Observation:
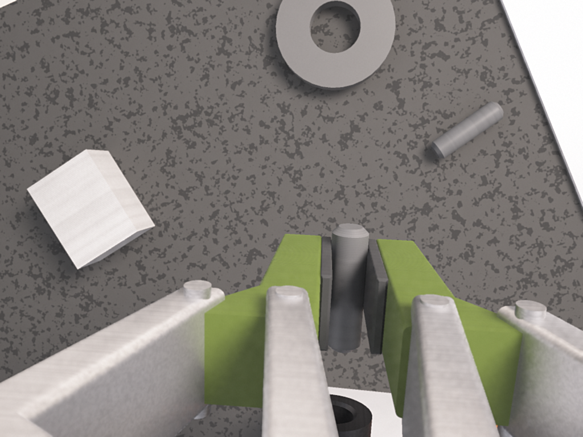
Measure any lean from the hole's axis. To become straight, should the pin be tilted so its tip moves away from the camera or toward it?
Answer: It should be tilted so its tip moves toward the camera.

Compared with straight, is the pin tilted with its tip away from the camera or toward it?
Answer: It's tilted with its tip away from the camera.

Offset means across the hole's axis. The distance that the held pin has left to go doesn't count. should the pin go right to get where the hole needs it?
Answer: no

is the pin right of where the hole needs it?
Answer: yes
